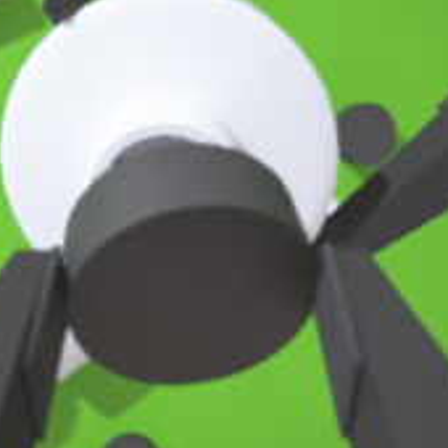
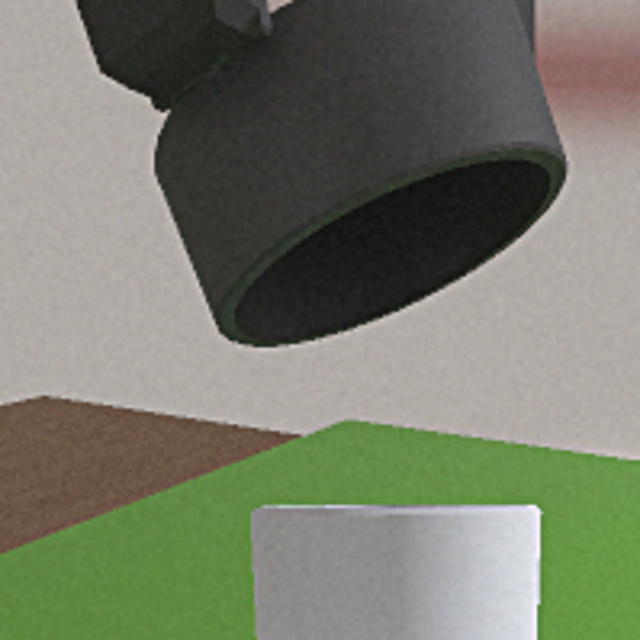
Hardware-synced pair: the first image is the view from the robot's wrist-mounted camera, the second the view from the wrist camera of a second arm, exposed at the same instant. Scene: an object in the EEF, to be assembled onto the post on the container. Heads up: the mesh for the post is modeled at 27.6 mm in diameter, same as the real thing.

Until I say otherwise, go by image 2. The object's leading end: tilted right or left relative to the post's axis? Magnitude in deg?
right, 21°

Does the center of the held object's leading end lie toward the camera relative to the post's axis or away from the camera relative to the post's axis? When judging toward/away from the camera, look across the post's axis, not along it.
toward

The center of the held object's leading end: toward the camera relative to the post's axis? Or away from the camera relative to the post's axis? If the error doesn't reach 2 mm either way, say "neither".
toward

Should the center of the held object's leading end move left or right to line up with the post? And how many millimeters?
right, 0.3 mm

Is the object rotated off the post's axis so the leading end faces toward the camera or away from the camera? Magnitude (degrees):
toward, 5°

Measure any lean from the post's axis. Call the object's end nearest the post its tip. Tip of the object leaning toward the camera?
Yes
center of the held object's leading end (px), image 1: (182, 240)
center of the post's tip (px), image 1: (167, 203)
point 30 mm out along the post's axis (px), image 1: (160, 279)
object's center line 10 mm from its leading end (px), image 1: (193, 291)
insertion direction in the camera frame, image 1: [-0.02, -0.43, 0.90]
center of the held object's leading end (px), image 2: (390, 262)
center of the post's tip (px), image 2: (395, 506)
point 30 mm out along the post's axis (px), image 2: (392, 148)
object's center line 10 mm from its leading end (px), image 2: (346, 142)
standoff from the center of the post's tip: 20.4 mm
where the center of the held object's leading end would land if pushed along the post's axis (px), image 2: (392, 506)
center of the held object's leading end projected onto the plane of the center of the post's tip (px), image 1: (183, 194)
